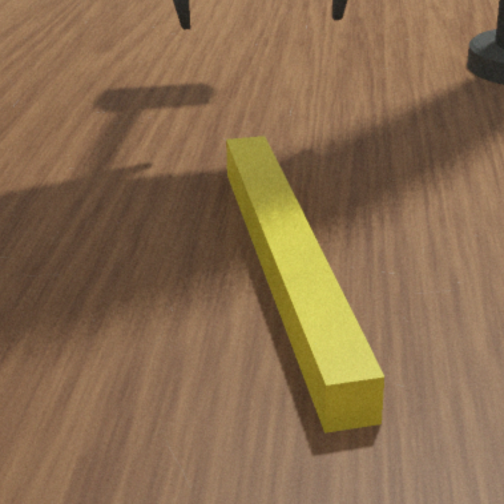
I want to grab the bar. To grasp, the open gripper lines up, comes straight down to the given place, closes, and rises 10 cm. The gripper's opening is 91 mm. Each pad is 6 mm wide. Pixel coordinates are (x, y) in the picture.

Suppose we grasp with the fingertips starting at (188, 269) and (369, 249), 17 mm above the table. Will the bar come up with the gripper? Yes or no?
Yes
